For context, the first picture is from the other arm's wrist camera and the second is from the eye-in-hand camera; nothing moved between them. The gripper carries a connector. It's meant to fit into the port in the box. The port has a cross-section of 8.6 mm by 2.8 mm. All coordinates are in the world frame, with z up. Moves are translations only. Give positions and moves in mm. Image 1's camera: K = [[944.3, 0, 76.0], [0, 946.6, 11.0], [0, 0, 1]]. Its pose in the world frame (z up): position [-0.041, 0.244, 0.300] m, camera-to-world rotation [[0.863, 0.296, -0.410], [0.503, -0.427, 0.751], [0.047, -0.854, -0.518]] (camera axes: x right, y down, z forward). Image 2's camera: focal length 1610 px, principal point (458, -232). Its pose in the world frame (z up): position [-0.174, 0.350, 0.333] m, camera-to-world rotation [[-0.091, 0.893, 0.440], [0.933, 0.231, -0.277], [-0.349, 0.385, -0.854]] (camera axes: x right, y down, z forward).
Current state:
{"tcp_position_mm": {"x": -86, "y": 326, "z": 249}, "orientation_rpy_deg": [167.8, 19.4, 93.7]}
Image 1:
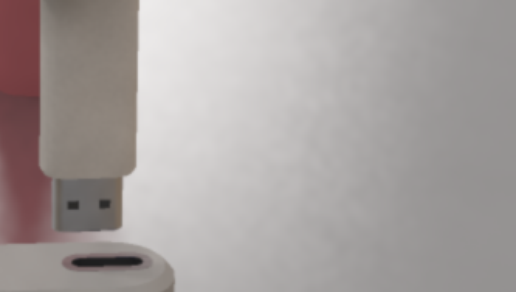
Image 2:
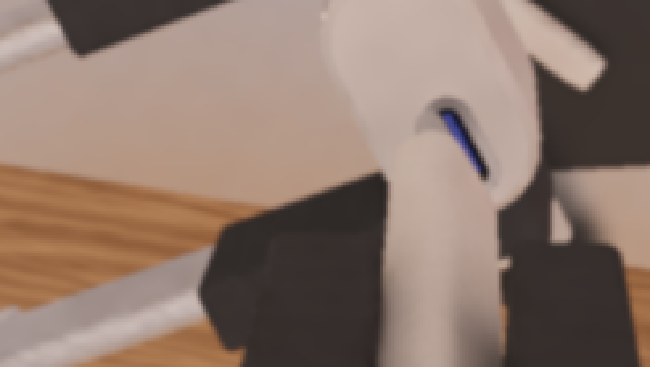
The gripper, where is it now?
{"x": -86, "y": 326, "z": 249}
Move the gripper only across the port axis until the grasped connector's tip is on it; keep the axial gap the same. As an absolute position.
{"x": -84, "y": 328, "z": 249}
